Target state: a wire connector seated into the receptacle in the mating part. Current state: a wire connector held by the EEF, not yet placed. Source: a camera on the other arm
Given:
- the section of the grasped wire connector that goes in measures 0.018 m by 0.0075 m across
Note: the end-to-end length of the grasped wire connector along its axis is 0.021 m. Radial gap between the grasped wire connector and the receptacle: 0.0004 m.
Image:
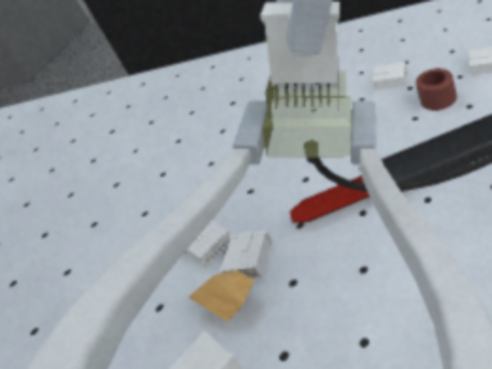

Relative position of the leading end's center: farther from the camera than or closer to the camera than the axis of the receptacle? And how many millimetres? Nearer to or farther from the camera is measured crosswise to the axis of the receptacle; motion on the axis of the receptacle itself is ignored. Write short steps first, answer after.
Leading end at [305, 76], receptacle at [307, 80]
Gap along the axis ≈ 6.0 mm
Pushed straight in, it lands at [306, 94]
Its miss has a component of 13.8 px closer to the camera
Scale that way ≈ 1.79 px/mm
Offset = 13.8 / 1.79 = 7.7 mm
Answer: Closer, 7.7 mm

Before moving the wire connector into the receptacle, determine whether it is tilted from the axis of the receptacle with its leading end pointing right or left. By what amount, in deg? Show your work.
Leading end at [305, 76]
10 mm back along its center line: [303, 44]
If it were straight, that would be at [303, 44]
The difference has a component of 0.1 px right
At about 3.74 px/mm, that's 0.1 / 3.74 = 0.0 mm
Its rear end leans asin(0.0 / 10) = 0° that way
Answer: 0°

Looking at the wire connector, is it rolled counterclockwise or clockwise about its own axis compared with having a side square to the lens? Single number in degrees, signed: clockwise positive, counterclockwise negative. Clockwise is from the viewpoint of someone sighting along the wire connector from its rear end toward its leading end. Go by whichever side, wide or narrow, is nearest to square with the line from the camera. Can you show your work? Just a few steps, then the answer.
Across its leading end, its midline runs from [273, 76] to [337, 76]
Square to the camera, that would run from [272, 78] to [337, 74]
So it's rolled about 7° clockwise
Answer: 7

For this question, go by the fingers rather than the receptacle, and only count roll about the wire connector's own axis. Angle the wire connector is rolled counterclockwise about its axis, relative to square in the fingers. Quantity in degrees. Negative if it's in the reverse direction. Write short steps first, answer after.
Across its leading end, its midline runs from [273, 76] to [337, 76]
Square in the fingers, that would run from [273, 81] to [336, 71]
So it's rolled about 17° clockwise
Answer: -17
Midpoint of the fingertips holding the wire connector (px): [296, 32]
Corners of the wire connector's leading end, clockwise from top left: [275, 70], [338, 69], [337, 83], [271, 83]
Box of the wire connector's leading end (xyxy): [271, 69, 338, 83]
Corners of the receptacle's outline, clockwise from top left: [277, 74], [338, 73], [338, 87], [273, 88]
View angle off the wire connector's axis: 60°
